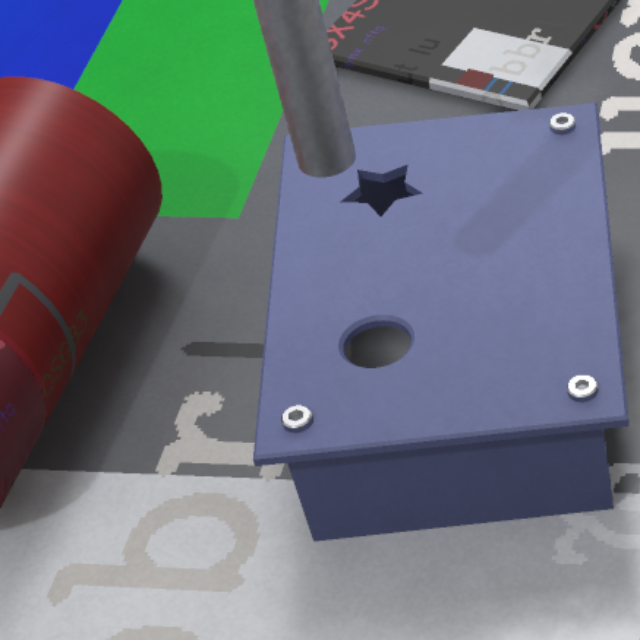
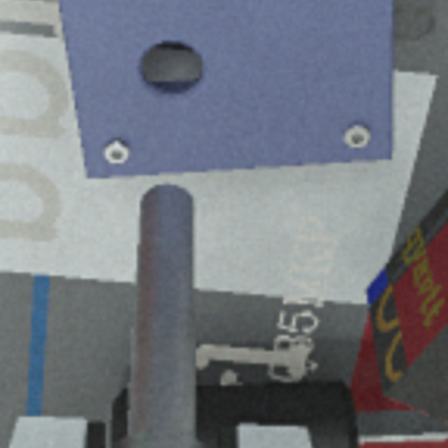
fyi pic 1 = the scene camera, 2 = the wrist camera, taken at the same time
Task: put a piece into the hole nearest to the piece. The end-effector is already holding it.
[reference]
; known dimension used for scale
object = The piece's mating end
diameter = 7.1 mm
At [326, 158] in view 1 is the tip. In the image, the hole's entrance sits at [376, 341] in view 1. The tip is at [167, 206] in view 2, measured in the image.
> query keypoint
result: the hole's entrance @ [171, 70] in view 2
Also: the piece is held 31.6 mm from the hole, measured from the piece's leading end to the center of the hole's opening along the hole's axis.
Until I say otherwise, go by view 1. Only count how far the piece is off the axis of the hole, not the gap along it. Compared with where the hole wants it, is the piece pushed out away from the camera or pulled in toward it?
Pulled in

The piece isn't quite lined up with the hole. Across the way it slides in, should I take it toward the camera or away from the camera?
away

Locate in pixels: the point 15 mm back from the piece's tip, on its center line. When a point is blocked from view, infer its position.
[300, 55]

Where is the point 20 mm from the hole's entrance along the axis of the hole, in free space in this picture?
[347, 227]

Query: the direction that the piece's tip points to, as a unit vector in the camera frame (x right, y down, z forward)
[0.05, 0.68, 0.74]

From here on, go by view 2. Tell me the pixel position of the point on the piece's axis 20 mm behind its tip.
[164, 313]

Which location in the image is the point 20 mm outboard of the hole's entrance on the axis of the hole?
[169, 148]

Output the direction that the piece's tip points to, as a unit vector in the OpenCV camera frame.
[0.03, -0.57, 0.82]

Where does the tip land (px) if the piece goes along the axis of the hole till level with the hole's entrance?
[171, 75]

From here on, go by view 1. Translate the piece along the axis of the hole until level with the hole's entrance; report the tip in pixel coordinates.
[375, 345]
